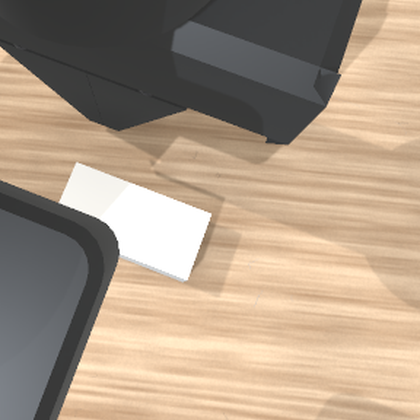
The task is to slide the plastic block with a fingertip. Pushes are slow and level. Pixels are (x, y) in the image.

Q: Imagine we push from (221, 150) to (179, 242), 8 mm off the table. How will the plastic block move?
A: It slides, and turns clockwise by about 30° (seen from above).
